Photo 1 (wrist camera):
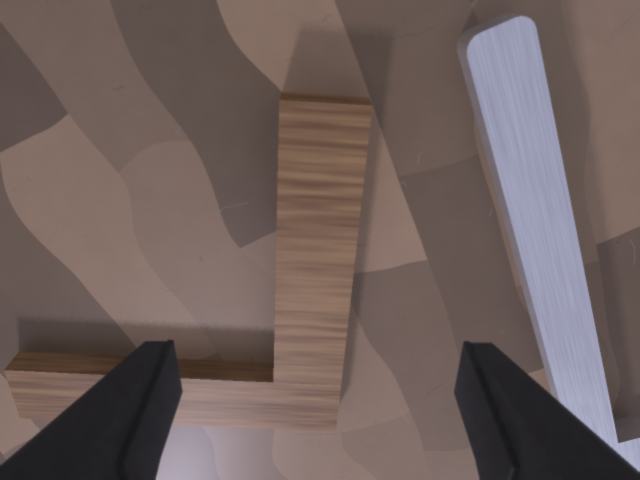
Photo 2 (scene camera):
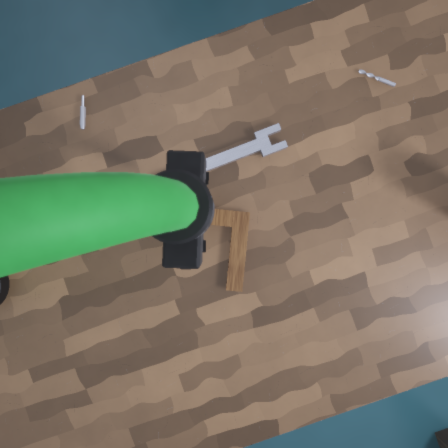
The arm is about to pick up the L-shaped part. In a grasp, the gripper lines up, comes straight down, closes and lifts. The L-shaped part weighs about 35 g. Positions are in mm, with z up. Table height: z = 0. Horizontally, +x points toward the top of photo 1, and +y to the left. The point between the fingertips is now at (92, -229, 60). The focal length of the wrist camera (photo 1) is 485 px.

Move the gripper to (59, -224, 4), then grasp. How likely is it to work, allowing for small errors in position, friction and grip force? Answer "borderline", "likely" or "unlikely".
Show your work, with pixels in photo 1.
Open fingertips: (219, 325) and (394, 326)
Their height above the table: 4 mm
Way in: clear.
The fingers overlap it by 6 mm from their tips.
Width at the pads: 25 mm
Once gripped, the pads press on it head-on.
Weight: about 35 g
Center of mass: (236, 336), 27 mm horizontally from the middle of where it's gripped
The pads can hold that.
Answer: likely
